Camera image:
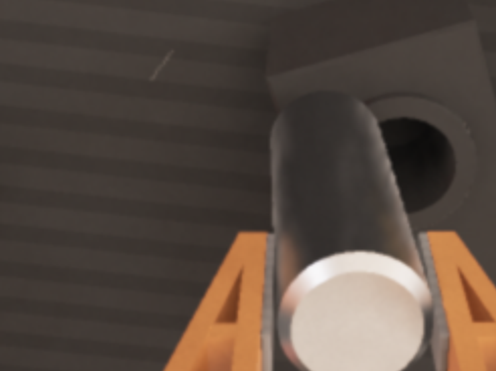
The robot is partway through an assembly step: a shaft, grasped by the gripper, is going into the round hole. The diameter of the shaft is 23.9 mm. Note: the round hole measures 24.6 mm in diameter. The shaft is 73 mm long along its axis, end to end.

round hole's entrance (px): (401, 166)
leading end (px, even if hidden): (324, 138)
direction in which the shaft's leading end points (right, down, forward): [-0.04, -0.33, 0.94]
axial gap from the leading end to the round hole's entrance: 5.2 mm
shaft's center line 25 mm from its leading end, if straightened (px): (327, 192)
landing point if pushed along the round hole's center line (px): (324, 128)
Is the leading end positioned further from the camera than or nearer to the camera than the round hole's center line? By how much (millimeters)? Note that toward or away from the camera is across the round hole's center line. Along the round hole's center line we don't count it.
11.9 mm nearer
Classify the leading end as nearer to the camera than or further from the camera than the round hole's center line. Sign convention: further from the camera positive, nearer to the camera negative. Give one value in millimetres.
-11.9
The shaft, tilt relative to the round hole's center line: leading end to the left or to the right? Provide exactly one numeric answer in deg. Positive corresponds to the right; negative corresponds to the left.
-3
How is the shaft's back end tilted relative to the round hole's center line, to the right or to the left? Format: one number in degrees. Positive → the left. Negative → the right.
-3
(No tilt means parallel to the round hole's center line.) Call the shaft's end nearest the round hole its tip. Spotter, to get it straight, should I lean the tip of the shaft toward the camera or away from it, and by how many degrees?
Toward the camera, 2°
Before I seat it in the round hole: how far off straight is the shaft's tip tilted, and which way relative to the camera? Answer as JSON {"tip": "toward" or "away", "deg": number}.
{"tip": "away", "deg": 2}
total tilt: 3°
